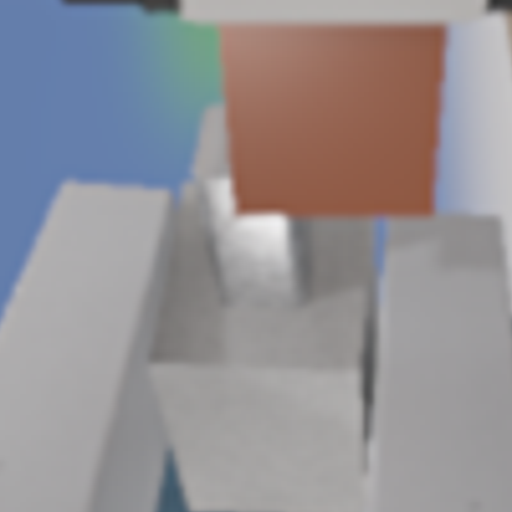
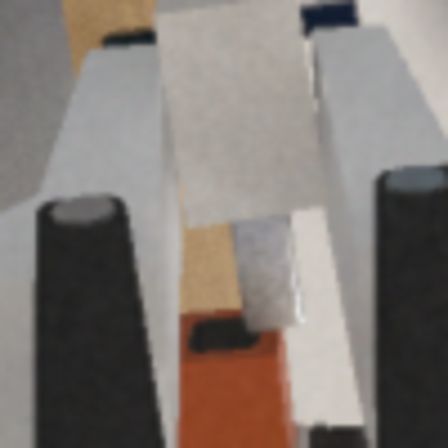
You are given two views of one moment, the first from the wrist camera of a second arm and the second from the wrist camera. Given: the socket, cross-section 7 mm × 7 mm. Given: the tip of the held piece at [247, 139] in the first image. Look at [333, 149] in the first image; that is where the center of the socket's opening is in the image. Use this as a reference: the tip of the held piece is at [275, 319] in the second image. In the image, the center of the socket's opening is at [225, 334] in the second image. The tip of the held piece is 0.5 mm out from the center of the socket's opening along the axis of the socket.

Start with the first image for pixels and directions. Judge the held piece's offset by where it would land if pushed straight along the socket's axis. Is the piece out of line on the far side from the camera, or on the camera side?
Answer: On the far side from the camera, 1.6 mm.
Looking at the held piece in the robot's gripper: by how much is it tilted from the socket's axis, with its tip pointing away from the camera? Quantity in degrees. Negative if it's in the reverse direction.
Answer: -5
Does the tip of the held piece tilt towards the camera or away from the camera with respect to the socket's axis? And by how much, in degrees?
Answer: 5 deg towards
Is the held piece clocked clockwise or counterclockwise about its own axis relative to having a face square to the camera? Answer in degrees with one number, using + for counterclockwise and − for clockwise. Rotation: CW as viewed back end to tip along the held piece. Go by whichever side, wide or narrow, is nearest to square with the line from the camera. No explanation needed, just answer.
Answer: 13
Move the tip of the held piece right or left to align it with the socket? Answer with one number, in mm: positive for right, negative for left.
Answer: 5.1
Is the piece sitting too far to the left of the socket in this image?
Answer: Yes
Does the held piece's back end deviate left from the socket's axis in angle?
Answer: no
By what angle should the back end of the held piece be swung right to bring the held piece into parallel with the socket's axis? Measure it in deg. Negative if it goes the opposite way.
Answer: -3
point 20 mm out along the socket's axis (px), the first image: [333, 356]
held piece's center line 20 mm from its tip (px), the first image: [274, 325]
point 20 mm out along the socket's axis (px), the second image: [203, 150]
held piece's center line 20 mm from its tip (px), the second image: [246, 131]
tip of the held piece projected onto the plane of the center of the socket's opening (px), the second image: [275, 323]
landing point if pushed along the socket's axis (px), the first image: [247, 133]
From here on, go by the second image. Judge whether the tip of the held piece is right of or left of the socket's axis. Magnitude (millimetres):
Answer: 5.3 mm right
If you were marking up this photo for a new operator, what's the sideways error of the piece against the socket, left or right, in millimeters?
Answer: Right, 5.3 mm
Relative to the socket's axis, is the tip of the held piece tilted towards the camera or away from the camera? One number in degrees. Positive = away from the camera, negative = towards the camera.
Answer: -5
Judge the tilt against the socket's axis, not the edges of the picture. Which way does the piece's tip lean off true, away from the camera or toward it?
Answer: Toward
